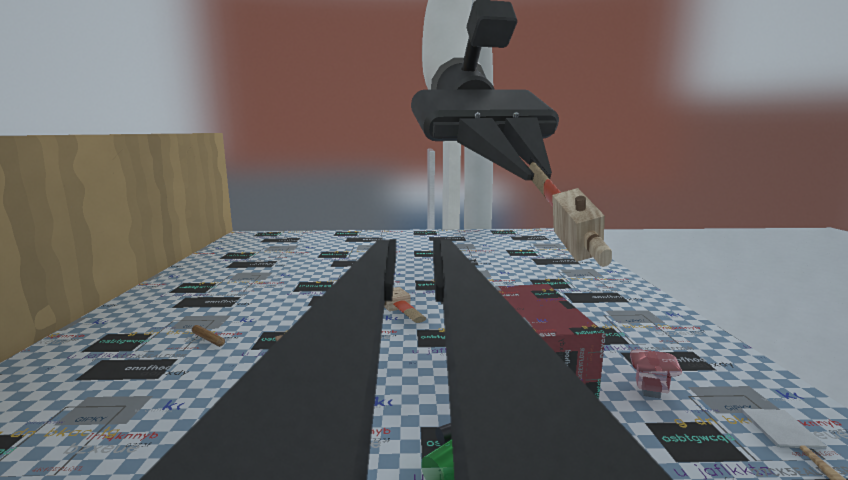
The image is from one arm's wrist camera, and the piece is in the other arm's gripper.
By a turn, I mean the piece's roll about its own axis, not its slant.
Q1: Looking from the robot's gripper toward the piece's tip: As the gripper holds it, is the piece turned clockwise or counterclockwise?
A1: clockwise
